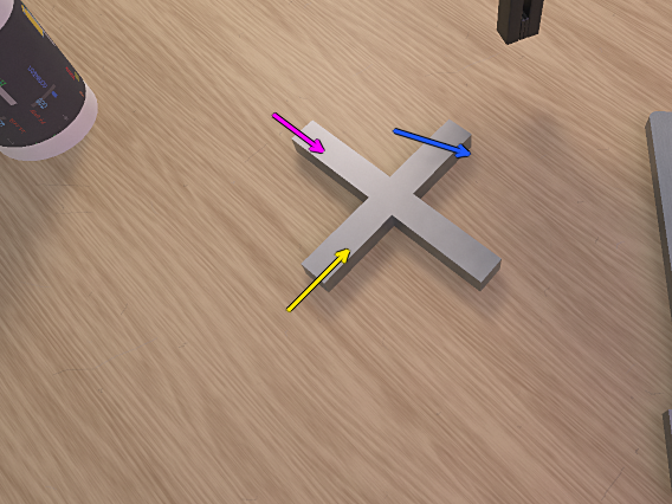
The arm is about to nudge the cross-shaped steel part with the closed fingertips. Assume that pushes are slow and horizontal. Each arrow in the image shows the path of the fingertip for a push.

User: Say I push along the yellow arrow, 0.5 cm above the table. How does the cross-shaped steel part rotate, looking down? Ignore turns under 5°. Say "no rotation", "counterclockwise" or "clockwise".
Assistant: no rotation
